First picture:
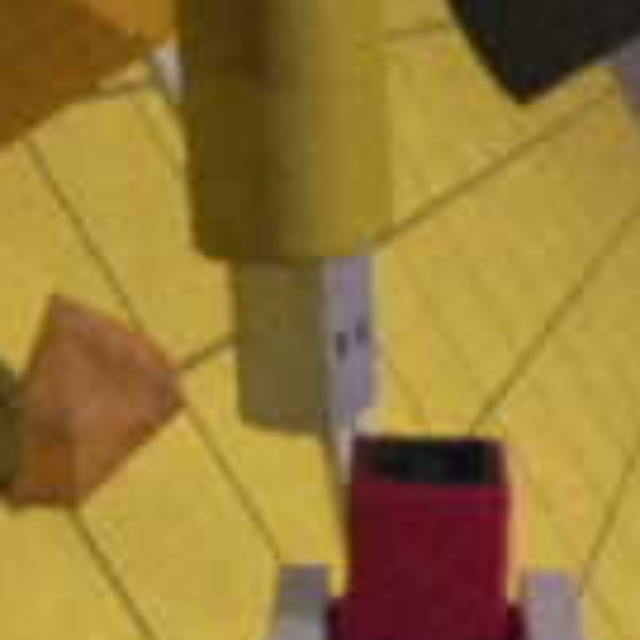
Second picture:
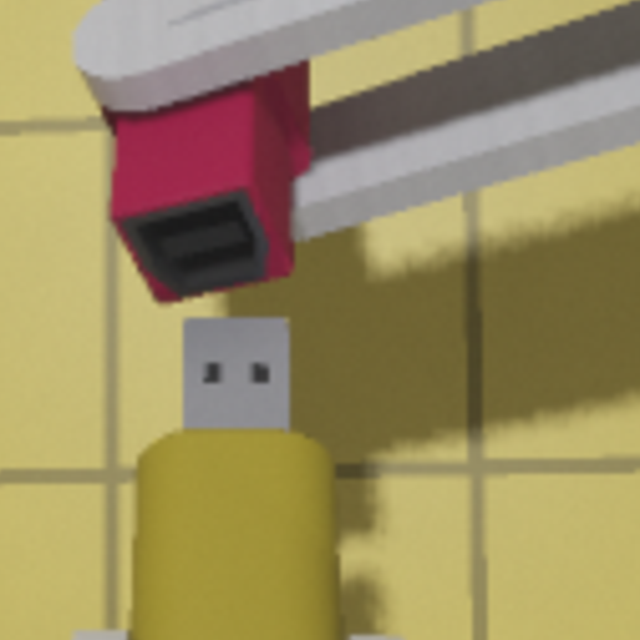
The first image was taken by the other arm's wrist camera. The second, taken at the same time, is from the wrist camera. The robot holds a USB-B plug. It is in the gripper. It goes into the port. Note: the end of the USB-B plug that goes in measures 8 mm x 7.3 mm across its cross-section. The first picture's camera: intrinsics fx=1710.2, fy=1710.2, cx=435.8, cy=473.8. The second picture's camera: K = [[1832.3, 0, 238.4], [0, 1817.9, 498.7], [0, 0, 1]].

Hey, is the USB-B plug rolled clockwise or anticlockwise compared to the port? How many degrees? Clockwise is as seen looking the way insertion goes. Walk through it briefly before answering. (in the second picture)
Across its tip, its midline runs from [184, 344] to [285, 346]
Matched to the port, that would run from [187, 356] to [283, 334]
So it's rolled about 20° clockwise
Final answer: Clockwise, 20°
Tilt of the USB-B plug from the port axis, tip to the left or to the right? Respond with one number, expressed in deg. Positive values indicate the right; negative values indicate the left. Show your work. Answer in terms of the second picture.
Tip at [235, 345]
20 mm back along its center line: [235, 557]
If it were straight, that would be at [231, 548]
The difference has a component of 5.1 px to the right
At about 13.82 px/mm, that's 5.1 / 13.82 = 0.4 mm
Its tail end leans asin(0.4 / 20) = 1° that way, so its tip points to the left
Final answer: -1
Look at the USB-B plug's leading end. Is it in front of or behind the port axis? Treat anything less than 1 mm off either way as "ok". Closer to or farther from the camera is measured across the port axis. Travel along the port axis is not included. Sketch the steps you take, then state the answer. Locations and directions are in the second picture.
The second picture: tip at [235, 345], port at [202, 247]
The first picture: tip at [306, 417], port at [428, 461]
Let g be the gap along the axis, d the offset away from the second picture's camera, and s the offset to the right in the second picture
s ≈ 2.7 mm
In the second picture it looks 7.6 mm out along the axis: 0.7 g + 0.72 d - 0.01 s = 7.6
In the first picture it looks -8.4 mm across the axis (right is positive): -0.94 d - 0.34 s = -8.4
Solving: g = 2.7 mm, d = 8.0 mm
Final answer: Behind
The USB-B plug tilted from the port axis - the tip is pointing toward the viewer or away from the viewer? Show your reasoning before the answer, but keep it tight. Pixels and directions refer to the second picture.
Tip at [235, 345]
20 mm back along its center line: [235, 557]
If it were straight, that would be at [231, 548]
The difference has a component of 9.6 px away from the viewer
At about 8.11 px/mm, that's 9.6 / 8.11 = 1.2 mm
Its tail end leans asin(1.2 / 20) = 3° that way, so its tip points toward the viewer
Final answer: Toward
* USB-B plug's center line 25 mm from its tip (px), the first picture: [283, 37]
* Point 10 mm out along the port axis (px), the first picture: [433, 318]
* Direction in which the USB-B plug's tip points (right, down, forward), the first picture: [0.03, 0.94, 0.34]
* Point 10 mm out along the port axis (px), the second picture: [199, 343]
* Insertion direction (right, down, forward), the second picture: [0.01, -0.79, 0.61]
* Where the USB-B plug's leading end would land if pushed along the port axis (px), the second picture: [235, 319]
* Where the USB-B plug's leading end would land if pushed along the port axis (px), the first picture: [305, 456]
